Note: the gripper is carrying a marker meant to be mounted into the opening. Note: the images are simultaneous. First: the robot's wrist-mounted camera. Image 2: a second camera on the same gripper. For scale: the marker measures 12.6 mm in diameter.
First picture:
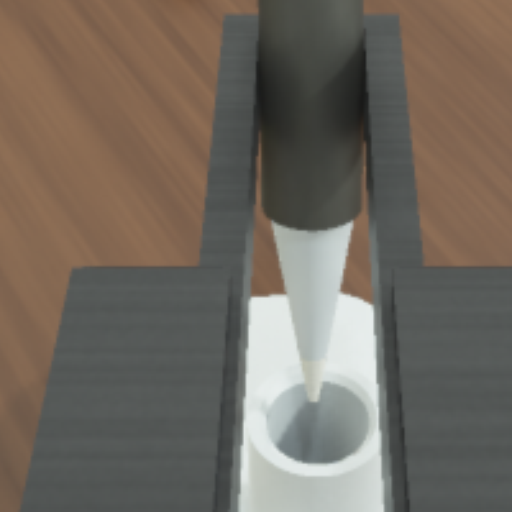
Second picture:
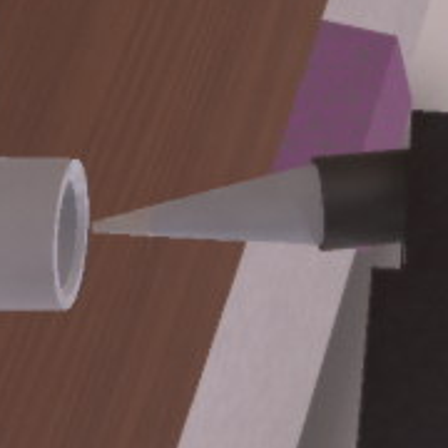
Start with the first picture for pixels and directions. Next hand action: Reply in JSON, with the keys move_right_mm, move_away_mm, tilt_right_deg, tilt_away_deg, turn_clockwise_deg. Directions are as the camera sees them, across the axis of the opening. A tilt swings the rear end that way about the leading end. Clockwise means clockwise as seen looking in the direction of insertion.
{"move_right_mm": 0.6, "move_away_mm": -0.6, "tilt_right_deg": 0, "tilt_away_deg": -10, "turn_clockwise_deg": 0}

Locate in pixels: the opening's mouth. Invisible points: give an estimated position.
[317, 416]

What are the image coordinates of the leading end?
[313, 399]

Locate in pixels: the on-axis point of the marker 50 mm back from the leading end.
[311, 44]

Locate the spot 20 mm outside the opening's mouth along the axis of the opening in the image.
[317, 301]

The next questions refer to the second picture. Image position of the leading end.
[92, 227]

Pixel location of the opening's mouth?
[72, 233]

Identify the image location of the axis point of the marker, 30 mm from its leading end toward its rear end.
[328, 202]

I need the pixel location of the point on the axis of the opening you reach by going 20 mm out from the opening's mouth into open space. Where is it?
[233, 235]

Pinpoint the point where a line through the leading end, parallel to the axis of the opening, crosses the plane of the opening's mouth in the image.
[72, 226]

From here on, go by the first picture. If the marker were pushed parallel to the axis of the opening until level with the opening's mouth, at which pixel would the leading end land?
[313, 412]

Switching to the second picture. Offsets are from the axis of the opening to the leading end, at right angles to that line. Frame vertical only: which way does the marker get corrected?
Toward the bottom

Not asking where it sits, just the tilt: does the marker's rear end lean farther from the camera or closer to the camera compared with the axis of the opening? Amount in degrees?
farther, 8°

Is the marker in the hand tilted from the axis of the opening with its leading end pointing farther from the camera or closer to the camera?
closer
